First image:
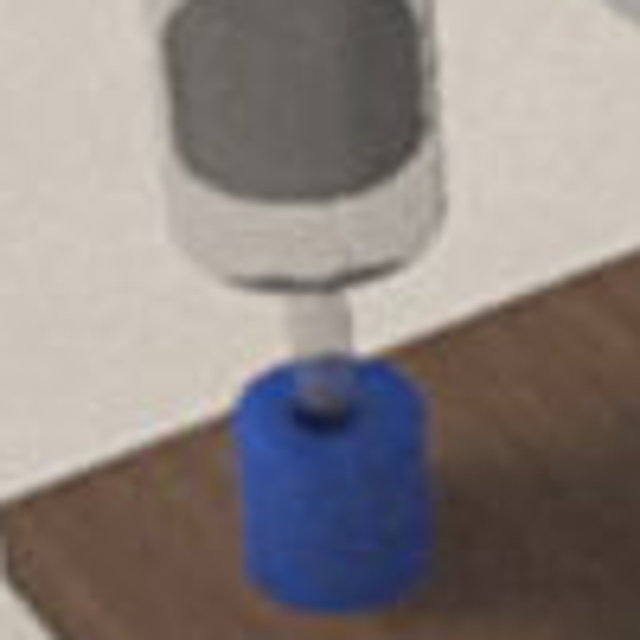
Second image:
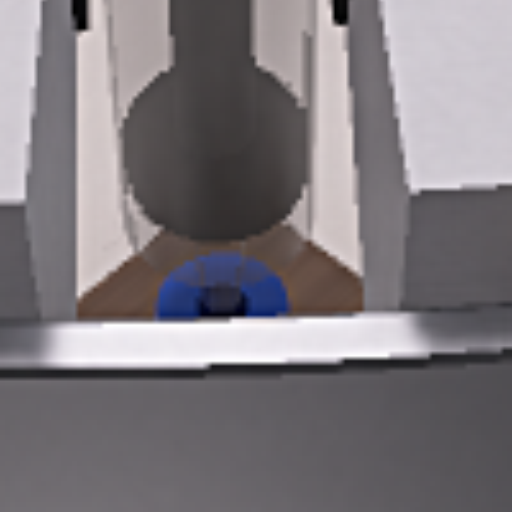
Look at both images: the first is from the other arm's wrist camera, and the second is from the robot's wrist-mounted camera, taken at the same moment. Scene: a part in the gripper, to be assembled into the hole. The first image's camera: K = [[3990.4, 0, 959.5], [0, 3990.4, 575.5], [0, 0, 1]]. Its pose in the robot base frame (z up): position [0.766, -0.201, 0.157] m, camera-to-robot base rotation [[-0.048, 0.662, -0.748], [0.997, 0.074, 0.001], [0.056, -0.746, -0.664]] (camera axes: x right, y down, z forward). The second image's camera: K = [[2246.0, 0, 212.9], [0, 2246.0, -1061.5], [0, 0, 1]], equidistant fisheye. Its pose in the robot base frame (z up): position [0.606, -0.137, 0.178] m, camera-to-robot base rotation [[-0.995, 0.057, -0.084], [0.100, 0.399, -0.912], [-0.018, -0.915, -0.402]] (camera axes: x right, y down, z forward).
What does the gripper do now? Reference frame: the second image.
It's lined up and straight, so slide it straight in.
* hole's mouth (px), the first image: (327, 412)
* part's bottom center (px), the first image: (324, 392)
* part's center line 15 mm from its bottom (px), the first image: (303, 168)
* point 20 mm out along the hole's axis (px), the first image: (308, 111)
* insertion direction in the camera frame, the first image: [-0.06, 0.75, 0.66]
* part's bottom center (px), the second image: (221, 295)
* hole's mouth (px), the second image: (222, 305)
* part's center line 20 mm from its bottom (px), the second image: (216, 153)
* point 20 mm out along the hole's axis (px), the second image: (218, 169)
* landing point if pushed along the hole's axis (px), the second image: (221, 304)
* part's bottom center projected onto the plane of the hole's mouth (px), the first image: (325, 413)
